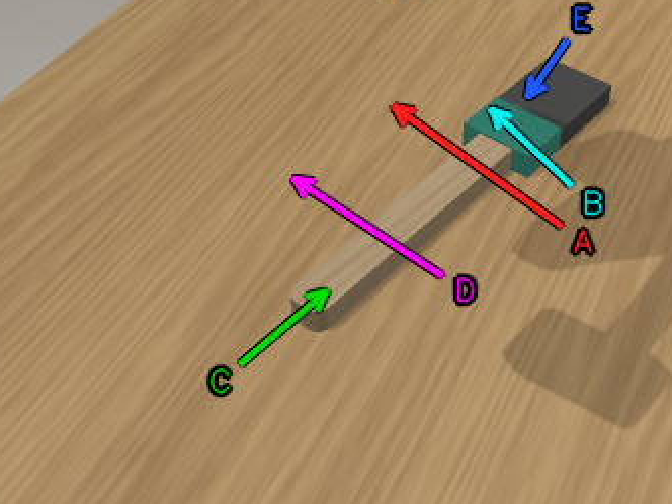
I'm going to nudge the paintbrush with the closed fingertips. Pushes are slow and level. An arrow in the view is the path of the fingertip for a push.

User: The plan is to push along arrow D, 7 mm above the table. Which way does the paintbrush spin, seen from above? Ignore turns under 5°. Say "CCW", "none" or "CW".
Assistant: CW

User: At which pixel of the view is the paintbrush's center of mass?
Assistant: [480, 163]

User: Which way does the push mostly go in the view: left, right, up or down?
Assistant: left

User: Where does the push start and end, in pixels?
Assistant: From [440, 275] to [294, 179]
